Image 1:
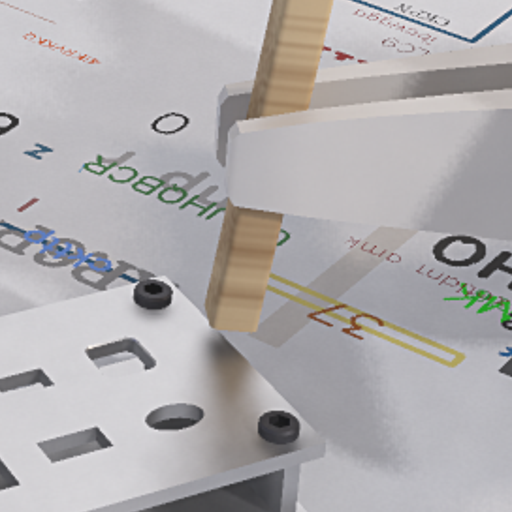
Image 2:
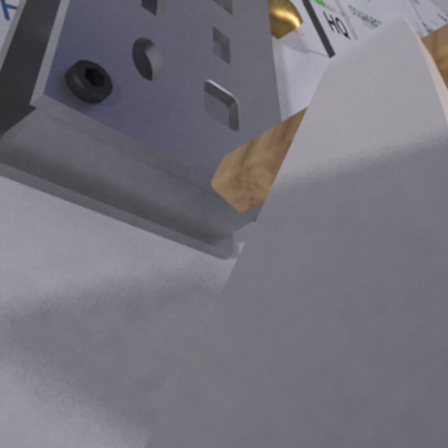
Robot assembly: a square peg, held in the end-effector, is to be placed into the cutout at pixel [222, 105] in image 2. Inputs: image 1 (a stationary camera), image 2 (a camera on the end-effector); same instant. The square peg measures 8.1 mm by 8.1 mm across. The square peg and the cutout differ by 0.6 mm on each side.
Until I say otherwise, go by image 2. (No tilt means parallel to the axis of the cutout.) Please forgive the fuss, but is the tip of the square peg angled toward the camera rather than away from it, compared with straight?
No

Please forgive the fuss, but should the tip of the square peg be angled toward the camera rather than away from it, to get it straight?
Yes

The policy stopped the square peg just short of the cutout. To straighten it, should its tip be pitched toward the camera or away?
Its tip should be pitched toward the camera.

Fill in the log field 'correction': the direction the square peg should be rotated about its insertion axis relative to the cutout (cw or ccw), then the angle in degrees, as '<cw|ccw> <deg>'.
ccw 22

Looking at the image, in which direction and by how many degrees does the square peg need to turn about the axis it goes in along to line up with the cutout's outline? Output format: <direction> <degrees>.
counterclockwise 22

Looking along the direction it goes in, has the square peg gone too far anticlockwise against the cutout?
No

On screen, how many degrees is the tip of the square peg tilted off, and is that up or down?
2°, up

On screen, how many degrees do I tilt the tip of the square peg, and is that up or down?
2°, down

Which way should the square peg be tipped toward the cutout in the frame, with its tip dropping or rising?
dropping

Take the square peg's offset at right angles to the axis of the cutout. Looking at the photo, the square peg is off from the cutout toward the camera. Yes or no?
Yes

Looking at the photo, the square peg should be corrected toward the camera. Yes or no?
No

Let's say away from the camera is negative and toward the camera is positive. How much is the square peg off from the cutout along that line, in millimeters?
+15.7 mm

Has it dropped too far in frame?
Yes

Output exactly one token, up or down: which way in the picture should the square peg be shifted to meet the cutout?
up
